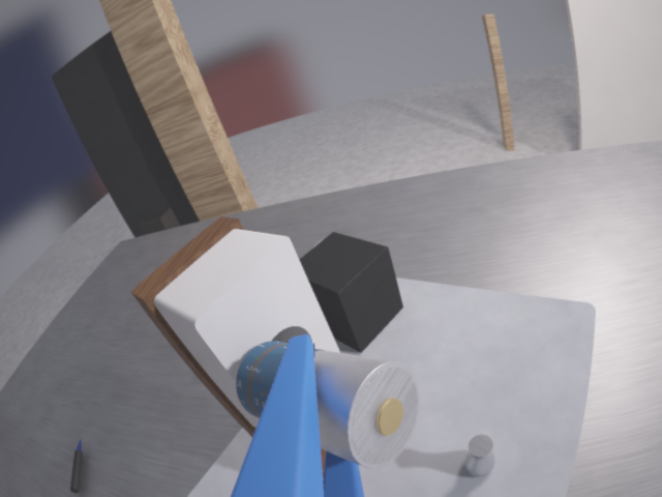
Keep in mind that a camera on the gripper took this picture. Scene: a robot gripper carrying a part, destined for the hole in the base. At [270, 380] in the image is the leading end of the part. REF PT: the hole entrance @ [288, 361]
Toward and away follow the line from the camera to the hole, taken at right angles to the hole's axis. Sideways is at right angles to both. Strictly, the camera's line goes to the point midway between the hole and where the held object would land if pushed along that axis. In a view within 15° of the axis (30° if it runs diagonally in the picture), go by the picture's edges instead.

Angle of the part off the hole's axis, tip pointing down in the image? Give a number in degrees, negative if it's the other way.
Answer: +5
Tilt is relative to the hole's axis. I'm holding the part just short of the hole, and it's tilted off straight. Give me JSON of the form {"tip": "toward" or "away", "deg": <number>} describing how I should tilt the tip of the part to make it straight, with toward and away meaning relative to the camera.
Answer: {"tip": "toward", "deg": 14}
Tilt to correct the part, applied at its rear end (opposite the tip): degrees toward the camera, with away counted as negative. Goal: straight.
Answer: -14°
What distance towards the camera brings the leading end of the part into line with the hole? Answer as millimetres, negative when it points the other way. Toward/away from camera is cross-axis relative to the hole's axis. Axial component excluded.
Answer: -13.0
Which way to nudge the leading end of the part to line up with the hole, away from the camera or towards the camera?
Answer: away
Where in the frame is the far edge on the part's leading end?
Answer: [299, 391]
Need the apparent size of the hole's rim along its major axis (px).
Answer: 73
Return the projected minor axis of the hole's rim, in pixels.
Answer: 48
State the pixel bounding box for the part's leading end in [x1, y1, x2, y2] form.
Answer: [235, 341, 302, 418]
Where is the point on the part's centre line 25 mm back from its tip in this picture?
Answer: [309, 393]
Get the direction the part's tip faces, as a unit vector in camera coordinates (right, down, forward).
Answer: [-0.66, 0.08, 0.74]
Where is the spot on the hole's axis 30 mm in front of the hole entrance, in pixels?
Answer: [341, 384]
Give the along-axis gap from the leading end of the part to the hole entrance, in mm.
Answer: 6.8
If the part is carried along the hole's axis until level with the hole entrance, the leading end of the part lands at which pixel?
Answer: [260, 374]
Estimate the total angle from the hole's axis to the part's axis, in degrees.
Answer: 15
